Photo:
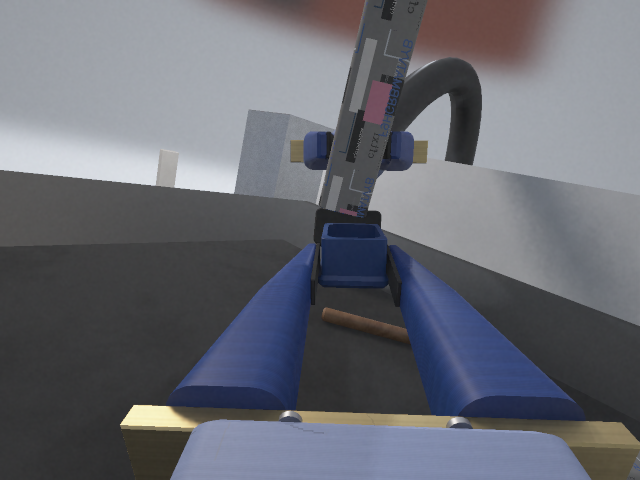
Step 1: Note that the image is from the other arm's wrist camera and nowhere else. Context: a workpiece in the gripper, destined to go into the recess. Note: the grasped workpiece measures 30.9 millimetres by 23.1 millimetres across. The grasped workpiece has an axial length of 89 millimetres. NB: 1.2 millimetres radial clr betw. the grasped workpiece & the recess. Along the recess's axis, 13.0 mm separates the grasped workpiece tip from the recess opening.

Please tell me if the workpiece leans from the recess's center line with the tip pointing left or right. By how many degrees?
13° left
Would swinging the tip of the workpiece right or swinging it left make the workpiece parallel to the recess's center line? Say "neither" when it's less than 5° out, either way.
Right
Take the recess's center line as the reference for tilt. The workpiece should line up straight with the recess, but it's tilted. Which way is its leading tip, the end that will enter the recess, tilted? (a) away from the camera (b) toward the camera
a
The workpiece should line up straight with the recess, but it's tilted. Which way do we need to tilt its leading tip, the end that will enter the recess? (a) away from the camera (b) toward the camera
b
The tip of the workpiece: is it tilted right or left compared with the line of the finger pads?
Left
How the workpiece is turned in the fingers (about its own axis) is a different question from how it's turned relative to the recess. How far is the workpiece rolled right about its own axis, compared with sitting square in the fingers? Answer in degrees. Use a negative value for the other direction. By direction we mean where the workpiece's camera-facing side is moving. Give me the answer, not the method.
-1
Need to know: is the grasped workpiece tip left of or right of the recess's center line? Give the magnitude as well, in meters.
0.0051 m left
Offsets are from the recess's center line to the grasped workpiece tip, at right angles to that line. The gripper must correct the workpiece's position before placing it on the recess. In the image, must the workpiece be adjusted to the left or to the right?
To the right
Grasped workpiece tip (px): (343, 205)
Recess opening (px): (352, 230)
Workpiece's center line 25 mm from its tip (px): (355, 155)
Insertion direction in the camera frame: [-0.01, 0.98, 0.21]
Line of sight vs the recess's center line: 78°
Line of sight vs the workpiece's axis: 75°
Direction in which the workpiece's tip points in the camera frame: [-0.22, 0.91, 0.34]
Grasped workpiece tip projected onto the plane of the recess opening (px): (342, 230)
